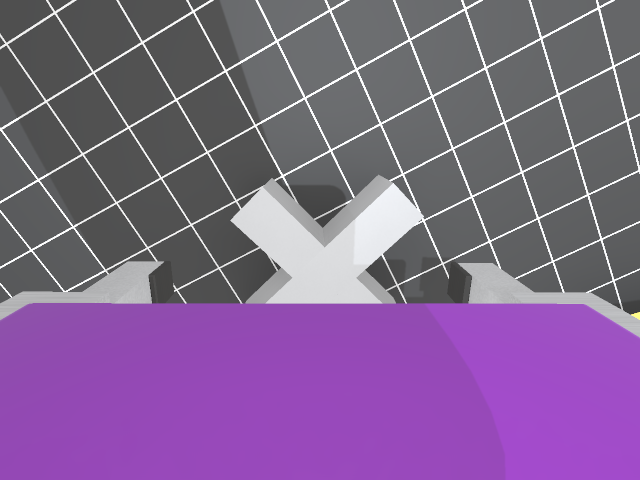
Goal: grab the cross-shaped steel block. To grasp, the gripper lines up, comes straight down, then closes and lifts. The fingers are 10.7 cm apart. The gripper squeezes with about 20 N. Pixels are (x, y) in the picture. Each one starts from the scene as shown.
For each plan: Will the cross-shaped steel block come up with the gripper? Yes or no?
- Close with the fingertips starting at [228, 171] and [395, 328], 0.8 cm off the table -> Yes
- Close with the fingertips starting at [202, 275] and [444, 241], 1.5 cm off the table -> Yes
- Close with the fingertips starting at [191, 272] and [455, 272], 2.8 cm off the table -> Yes
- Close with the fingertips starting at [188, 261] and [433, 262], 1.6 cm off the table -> Yes
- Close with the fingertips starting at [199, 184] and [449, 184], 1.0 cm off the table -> No
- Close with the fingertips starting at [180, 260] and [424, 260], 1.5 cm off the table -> Yes
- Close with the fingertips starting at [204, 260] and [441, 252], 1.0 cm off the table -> Yes
